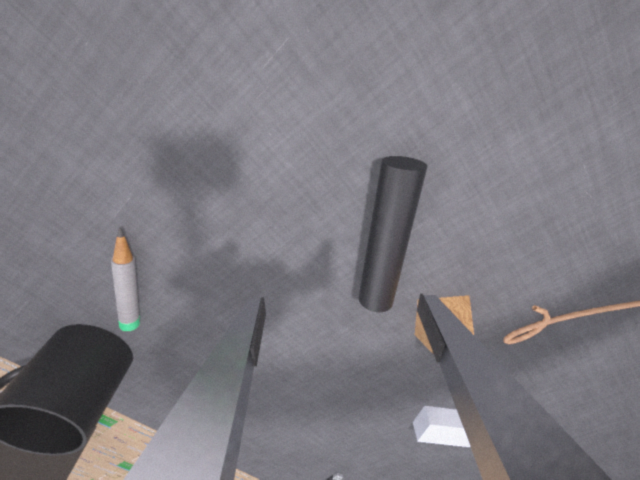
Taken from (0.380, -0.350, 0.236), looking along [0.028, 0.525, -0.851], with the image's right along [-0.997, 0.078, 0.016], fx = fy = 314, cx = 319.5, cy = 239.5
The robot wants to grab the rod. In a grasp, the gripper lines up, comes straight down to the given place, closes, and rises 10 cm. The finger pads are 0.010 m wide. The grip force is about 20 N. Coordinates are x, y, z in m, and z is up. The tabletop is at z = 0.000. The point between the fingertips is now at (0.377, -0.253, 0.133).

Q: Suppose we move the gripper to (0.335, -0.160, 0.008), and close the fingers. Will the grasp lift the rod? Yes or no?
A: Yes
